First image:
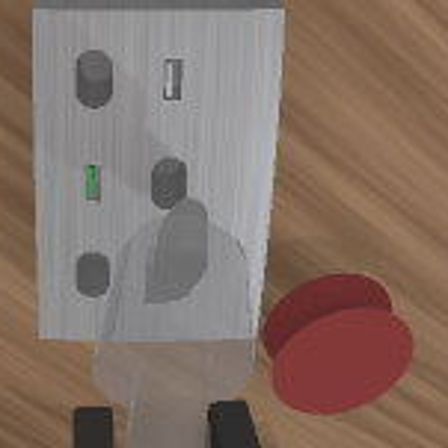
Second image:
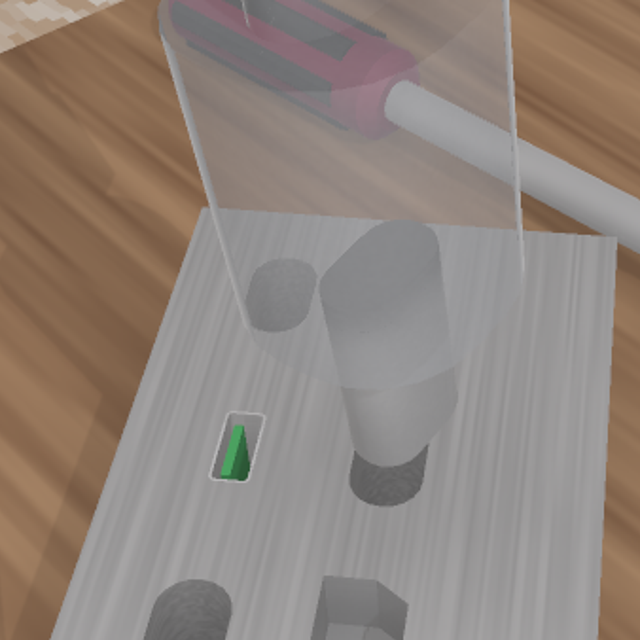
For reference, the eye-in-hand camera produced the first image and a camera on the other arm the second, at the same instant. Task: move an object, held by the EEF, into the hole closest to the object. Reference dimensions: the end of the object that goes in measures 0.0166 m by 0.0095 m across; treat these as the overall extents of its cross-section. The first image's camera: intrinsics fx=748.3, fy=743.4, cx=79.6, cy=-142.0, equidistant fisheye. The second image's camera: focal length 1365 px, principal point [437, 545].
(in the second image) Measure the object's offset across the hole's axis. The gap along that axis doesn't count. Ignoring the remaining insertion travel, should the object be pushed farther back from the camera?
Yes.
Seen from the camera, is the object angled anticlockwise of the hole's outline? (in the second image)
No
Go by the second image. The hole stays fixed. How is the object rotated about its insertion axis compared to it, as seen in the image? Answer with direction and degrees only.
clockwise 28.9 degrees
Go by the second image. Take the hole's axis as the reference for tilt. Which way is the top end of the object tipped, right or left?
It's tipped left.
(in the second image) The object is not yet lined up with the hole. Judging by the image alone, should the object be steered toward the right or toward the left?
Toward the left
